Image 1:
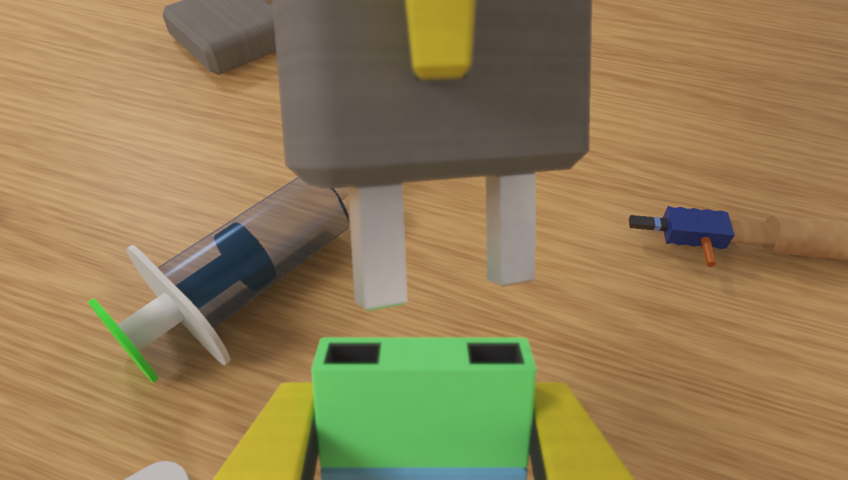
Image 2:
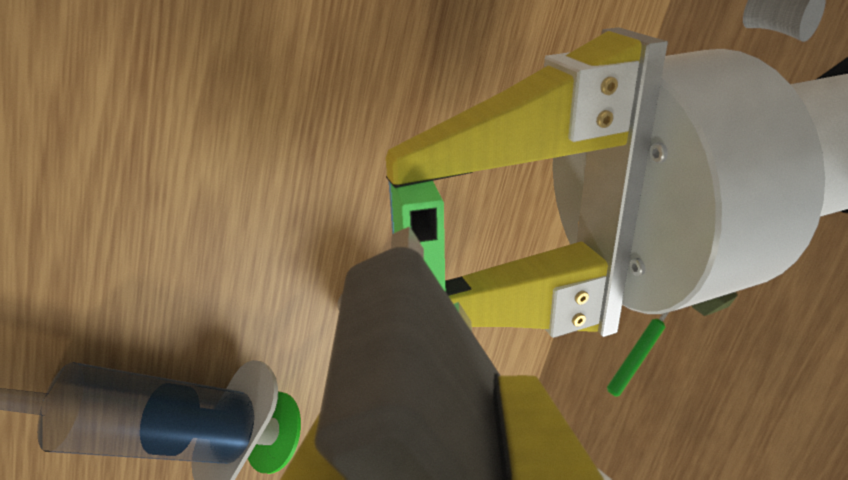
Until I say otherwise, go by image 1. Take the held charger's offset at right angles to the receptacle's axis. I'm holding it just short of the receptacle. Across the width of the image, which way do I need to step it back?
To the left.
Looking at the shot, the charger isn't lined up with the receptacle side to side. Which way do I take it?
Left
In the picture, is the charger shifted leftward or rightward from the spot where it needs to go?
It's shifted rightward.
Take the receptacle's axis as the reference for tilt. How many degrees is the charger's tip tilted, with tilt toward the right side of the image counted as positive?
2.2°
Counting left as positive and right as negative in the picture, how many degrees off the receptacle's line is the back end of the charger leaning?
2.2°
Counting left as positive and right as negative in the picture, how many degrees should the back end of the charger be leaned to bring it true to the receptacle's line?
-2.2°
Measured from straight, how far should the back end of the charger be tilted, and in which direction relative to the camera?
11.3°, toward the camera
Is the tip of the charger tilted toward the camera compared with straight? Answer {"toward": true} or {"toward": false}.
{"toward": true}
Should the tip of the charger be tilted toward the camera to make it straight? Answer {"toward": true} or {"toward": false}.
{"toward": false}
